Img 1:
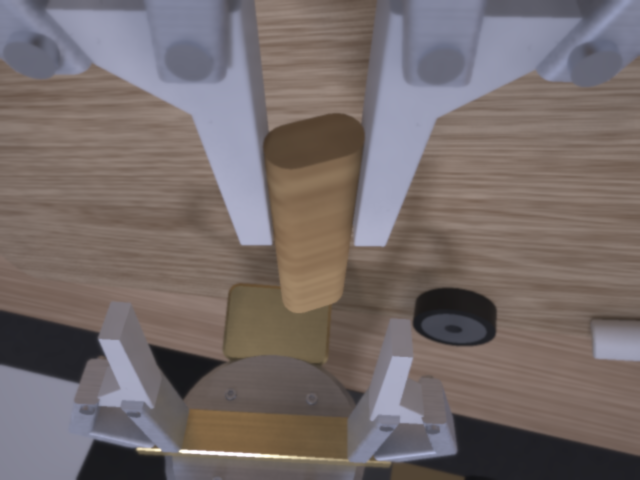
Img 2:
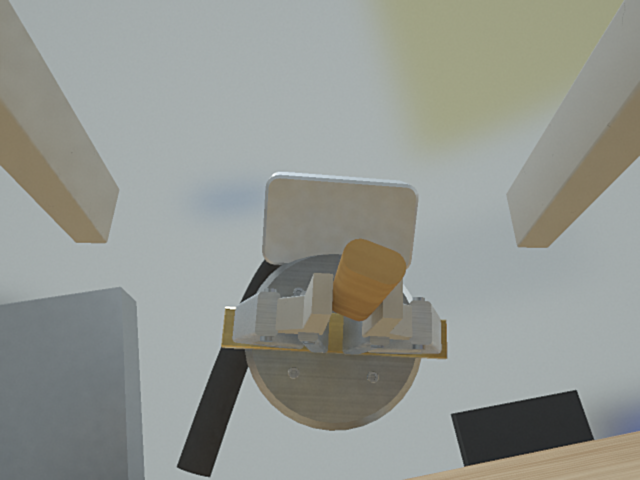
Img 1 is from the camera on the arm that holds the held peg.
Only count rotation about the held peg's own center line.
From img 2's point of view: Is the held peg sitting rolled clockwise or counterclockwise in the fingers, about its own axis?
clockwise
